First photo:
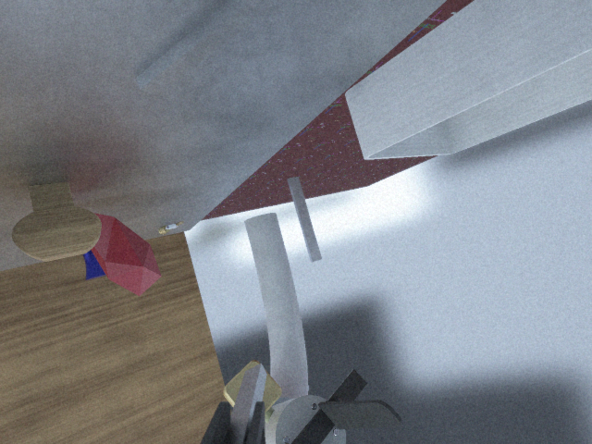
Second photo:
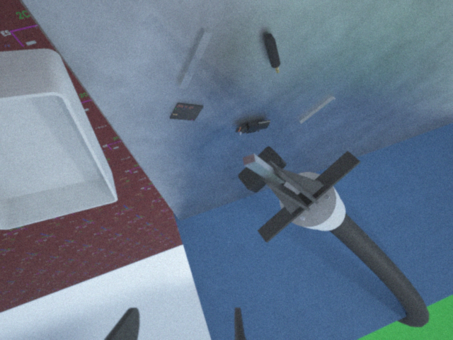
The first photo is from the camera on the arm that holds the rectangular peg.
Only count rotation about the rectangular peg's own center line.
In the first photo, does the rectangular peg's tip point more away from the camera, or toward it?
Away

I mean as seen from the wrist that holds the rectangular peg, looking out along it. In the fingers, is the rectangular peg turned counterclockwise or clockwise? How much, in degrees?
28° counterclockwise

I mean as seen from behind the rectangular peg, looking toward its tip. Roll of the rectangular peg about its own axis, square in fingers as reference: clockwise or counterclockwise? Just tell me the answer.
Counterclockwise

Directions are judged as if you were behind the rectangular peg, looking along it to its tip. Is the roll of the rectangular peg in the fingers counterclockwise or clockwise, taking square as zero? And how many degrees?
28° counterclockwise
